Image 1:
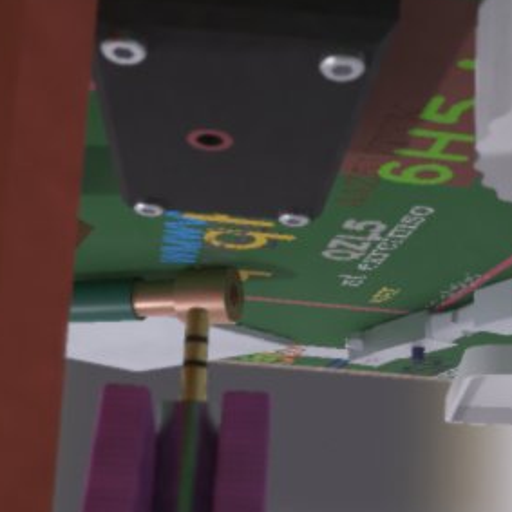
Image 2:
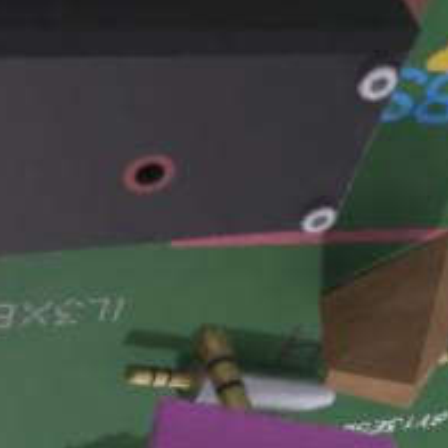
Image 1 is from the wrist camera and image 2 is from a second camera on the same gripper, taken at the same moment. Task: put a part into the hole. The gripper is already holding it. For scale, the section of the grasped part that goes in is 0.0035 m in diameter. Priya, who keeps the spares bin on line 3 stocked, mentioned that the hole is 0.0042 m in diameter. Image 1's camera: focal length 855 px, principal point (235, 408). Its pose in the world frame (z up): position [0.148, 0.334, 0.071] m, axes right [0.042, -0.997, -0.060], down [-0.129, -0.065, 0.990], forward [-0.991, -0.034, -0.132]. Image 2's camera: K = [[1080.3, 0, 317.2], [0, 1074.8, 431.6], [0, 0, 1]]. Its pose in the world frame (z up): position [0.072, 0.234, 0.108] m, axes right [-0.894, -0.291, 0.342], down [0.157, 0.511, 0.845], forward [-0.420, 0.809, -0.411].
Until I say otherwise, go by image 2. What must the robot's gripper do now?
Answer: It's lined up and straight, so guide it straight in.
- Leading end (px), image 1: (198, 309)
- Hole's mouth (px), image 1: (209, 140)
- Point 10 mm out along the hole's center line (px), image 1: (205, 205)
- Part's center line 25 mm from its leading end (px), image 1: (186, 483)
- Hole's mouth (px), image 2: (149, 174)
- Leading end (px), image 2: (209, 334)
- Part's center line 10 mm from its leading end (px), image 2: (235, 404)
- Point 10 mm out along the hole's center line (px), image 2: (171, 233)
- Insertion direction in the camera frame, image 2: [-0.34, -0.85, 0.41]
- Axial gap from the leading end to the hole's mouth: 25.6 mm
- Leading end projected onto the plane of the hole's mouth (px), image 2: (149, 174)
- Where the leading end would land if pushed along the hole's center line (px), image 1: (209, 140)
